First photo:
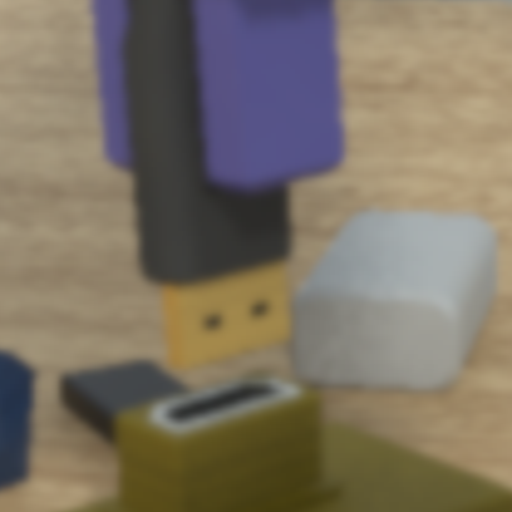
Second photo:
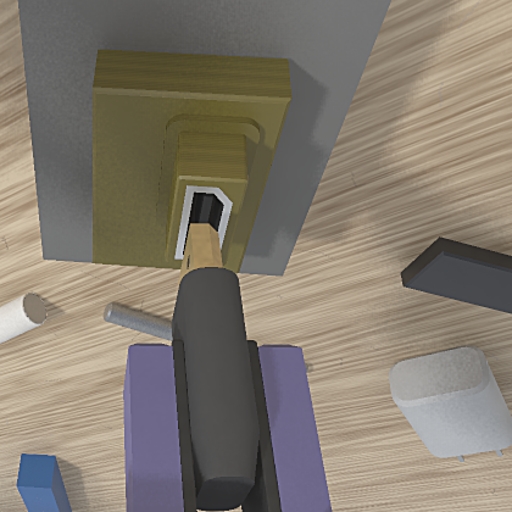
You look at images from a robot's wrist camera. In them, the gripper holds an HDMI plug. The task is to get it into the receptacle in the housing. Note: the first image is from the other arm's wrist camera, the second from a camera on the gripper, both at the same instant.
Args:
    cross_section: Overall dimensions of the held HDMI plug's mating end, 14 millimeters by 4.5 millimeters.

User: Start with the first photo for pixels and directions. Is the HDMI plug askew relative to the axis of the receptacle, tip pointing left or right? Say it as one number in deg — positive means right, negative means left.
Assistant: 3
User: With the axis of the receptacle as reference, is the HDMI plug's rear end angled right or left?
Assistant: left
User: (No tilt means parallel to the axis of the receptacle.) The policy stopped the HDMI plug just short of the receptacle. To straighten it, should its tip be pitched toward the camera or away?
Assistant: Its tip should be pitched away from the camera.
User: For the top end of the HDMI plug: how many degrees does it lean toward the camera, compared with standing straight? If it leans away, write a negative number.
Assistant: -4°
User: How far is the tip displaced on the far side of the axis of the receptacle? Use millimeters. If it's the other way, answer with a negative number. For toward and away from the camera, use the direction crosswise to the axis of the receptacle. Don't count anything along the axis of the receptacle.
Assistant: -0.4
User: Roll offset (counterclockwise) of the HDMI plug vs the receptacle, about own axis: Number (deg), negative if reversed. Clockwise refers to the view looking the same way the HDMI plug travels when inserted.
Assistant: -1
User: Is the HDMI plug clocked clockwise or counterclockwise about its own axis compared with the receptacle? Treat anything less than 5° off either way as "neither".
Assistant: neither
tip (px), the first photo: (225, 352)
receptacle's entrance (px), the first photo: (220, 402)
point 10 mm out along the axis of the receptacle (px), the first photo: (218, 310)
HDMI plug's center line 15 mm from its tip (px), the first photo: (213, 210)
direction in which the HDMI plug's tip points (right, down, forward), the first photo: [0.06, 0.98, 0.19]
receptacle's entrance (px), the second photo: (203, 226)
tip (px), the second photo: (198, 253)
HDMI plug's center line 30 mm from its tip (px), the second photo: (216, 430)
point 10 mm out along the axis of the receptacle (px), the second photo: (202, 276)
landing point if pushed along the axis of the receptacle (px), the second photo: (198, 226)
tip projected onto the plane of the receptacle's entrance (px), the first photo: (226, 403)
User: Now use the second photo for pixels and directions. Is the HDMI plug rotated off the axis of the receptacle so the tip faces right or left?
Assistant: left
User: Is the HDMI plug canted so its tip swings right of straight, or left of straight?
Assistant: Left
